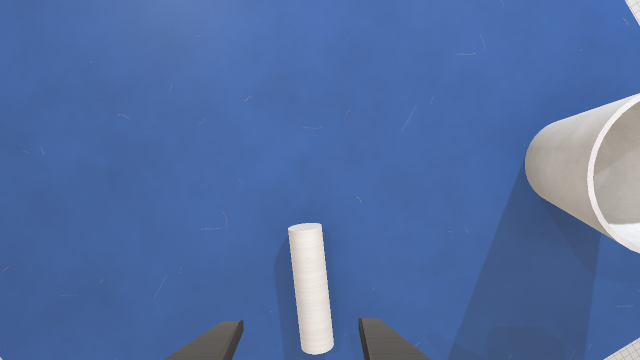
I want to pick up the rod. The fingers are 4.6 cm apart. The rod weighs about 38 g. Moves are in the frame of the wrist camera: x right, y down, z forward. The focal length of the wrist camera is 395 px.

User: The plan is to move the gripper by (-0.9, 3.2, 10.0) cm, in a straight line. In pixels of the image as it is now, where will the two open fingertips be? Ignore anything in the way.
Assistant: (259, 317) and (329, 316)

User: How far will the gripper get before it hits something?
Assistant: All the way

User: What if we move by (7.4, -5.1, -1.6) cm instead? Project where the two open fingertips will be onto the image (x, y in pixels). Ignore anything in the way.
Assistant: (438, 201) and (566, 198)

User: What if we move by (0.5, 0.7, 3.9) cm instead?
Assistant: (268, 309) and (360, 308)

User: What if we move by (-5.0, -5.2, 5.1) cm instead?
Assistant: (167, 192) and (253, 190)

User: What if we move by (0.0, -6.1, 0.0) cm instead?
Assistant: (243, 173) and (358, 171)

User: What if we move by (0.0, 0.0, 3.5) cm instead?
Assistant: (257, 299) and (351, 297)

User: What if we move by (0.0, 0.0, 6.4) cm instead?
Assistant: (265, 283) and (347, 282)
